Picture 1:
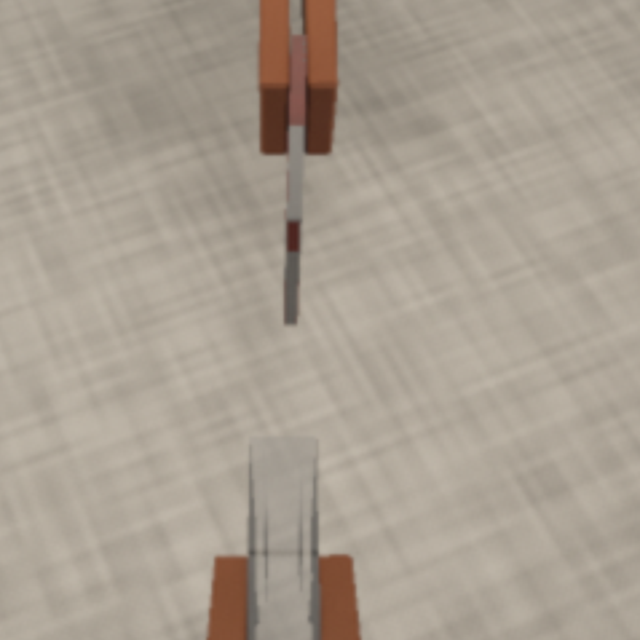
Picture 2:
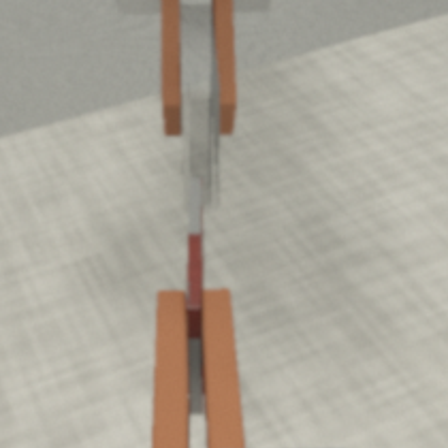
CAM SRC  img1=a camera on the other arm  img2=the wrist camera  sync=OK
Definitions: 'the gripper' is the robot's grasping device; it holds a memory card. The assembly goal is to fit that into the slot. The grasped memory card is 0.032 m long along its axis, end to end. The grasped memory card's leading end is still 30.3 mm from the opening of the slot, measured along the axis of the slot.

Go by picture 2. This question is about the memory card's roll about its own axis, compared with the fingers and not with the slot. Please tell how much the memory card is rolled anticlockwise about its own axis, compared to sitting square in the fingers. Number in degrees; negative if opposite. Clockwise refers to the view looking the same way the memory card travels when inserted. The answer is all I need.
0.0
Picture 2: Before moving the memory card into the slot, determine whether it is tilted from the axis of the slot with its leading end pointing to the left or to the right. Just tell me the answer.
right
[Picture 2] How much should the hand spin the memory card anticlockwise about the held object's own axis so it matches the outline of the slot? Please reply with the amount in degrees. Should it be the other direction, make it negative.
-0.7
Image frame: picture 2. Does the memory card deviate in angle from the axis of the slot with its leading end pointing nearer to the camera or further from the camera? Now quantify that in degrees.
nearer, 1.4 degrees
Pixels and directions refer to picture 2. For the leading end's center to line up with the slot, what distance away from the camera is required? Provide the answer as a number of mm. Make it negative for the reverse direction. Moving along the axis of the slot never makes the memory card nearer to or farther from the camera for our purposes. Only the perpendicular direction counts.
2.3
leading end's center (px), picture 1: (291, 277)
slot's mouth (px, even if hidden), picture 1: (283, 487)
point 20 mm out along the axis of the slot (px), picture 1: (282, 351)
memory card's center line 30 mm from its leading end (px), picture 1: (297, 110)
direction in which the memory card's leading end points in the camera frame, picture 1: [-0.04, 0.92, -0.40]
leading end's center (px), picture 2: (197, 232)
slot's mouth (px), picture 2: (200, 154)
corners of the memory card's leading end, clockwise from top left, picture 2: (189, 177), (202, 177), (204, 281), (193, 282)
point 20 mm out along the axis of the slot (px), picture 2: (203, 209)
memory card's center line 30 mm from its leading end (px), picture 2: (195, 355)
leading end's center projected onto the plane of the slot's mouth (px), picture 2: (194, 145)
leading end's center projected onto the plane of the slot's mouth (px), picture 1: (293, 480)
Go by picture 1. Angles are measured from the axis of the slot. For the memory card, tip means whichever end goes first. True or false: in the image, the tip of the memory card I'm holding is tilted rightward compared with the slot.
False
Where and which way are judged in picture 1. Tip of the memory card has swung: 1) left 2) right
1
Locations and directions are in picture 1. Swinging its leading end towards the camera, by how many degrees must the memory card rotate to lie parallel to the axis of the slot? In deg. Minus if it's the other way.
-1.5
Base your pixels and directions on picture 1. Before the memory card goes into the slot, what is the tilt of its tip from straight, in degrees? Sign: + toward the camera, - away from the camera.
+1.5°
